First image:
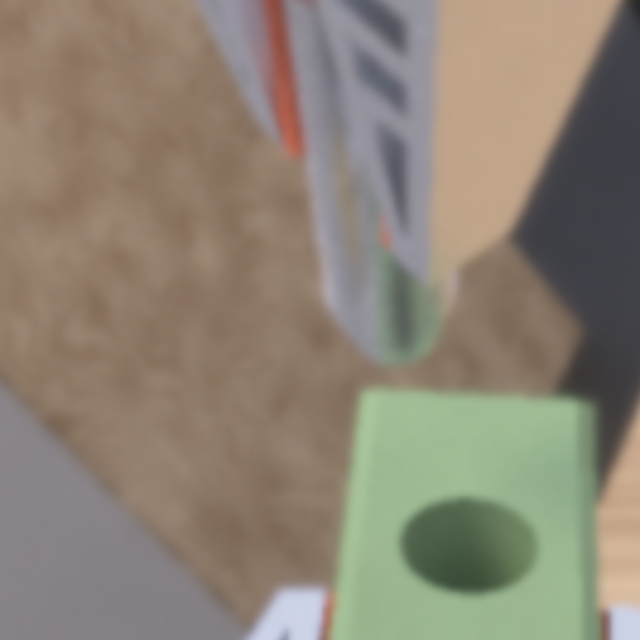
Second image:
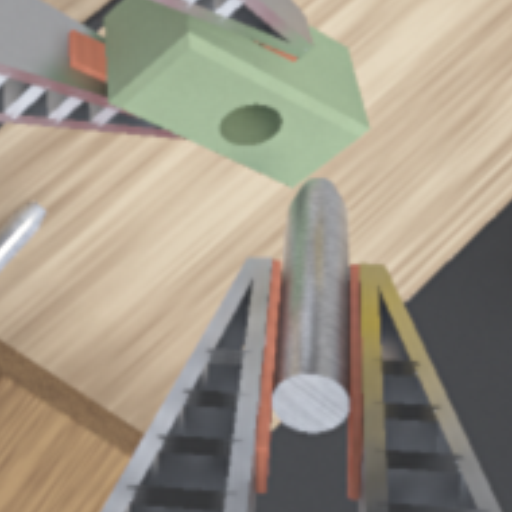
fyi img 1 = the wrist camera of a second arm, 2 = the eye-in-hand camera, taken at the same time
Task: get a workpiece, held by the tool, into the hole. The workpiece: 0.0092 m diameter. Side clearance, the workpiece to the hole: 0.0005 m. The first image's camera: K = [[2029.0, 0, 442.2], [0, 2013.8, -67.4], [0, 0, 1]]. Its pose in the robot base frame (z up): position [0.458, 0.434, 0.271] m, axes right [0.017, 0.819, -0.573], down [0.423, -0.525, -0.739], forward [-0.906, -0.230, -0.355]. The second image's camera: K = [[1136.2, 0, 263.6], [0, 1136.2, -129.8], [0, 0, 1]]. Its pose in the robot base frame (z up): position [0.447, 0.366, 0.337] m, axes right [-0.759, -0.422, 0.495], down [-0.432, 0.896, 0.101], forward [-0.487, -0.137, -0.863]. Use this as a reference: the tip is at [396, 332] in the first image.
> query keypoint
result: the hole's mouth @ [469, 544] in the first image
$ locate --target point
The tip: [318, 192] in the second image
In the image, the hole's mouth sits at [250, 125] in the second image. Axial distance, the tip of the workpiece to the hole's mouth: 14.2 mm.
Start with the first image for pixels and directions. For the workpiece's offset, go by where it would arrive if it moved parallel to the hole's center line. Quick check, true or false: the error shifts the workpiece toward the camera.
False
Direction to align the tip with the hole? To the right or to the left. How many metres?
Right, 0.0058 m
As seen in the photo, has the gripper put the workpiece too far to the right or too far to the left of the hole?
It has put it too far to the left.
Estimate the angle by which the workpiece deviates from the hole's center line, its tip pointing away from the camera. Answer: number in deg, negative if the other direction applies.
+20
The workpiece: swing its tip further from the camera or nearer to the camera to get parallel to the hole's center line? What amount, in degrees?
Nearer, 20 degrees
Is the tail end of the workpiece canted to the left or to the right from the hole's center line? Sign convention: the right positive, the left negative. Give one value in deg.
-4
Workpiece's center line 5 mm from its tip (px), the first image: [392, 291]
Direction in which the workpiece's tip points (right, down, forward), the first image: [0.04, 0.71, 0.70]
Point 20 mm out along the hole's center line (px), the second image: [269, 234]
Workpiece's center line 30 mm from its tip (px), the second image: [312, 347]
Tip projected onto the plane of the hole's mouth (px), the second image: [302, 117]
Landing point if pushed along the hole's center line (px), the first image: [392, 487]
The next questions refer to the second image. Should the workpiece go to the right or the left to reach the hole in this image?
The left
